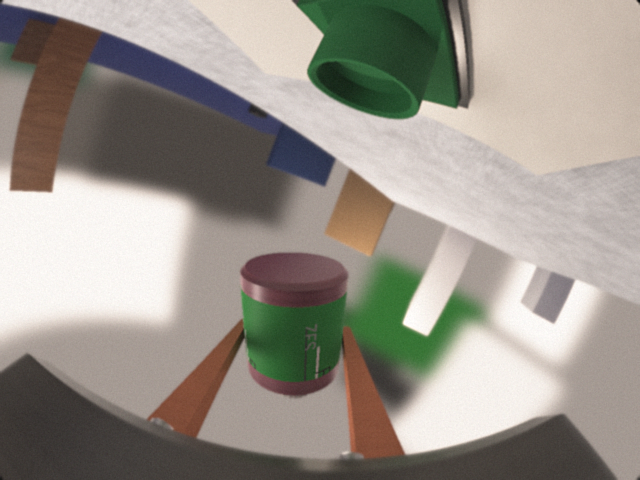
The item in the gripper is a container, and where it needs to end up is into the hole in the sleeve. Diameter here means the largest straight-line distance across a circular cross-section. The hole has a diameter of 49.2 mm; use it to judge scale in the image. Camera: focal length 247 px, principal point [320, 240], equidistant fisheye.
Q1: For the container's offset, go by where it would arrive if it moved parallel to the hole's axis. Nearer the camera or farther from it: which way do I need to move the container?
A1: Farther from it.
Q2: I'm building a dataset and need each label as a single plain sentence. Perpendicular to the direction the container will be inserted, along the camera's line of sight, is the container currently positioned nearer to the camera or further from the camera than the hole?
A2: It is positioned nearer to the camera.
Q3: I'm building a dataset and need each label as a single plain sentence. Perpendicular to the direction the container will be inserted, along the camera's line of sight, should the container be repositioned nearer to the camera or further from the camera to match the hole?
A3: It should be repositioned further from the camera.
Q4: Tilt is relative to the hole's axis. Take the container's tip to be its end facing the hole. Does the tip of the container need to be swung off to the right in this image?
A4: Yes.
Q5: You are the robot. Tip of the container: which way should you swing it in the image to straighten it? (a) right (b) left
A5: a
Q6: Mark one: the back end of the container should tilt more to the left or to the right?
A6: left
